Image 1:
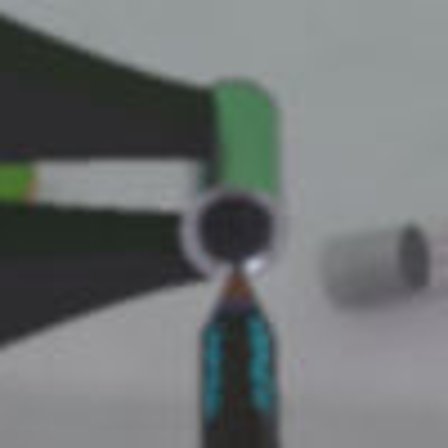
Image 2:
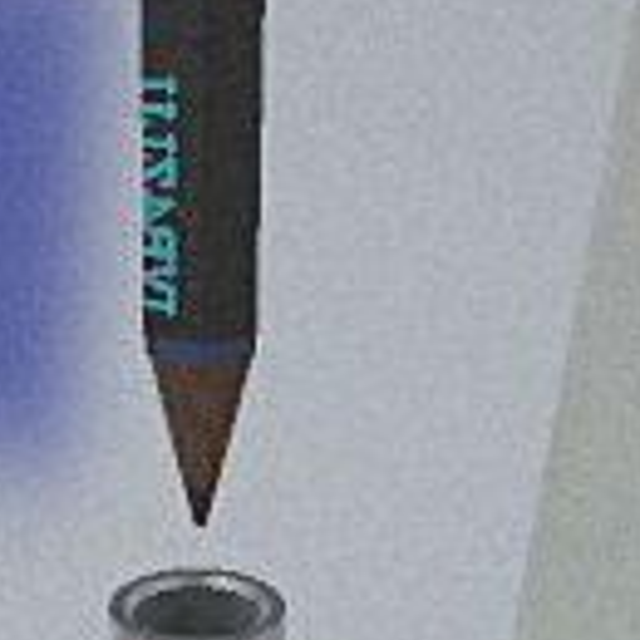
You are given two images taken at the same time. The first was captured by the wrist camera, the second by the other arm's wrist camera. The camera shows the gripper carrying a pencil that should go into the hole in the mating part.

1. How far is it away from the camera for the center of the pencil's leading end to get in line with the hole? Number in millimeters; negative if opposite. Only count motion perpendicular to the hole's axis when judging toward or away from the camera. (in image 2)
-0.2
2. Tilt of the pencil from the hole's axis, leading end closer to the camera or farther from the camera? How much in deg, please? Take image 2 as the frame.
0 degrees
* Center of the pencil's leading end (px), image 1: (237, 264)
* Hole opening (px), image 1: (235, 234)
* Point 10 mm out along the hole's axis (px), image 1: (235, 271)
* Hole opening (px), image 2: (197, 605)
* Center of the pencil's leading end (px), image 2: (200, 525)
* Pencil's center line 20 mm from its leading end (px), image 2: (201, 306)
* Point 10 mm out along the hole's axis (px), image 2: (197, 504)
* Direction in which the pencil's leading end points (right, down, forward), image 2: [0.00, 0.89, 0.46]
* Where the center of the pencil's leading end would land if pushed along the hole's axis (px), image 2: (199, 604)
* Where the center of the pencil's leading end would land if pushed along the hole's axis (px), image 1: (236, 235)
